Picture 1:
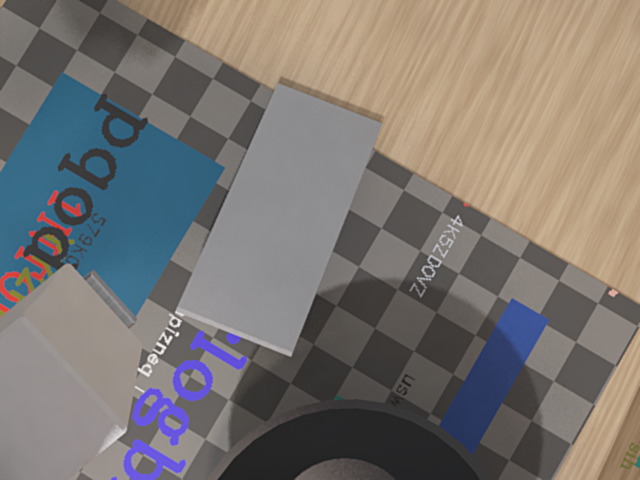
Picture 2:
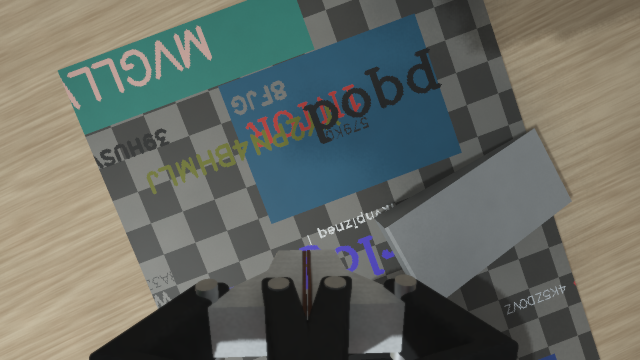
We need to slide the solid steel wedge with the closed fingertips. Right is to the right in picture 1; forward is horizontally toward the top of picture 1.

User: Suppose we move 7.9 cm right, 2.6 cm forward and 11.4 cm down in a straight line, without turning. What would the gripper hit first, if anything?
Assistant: The solid steel wedge
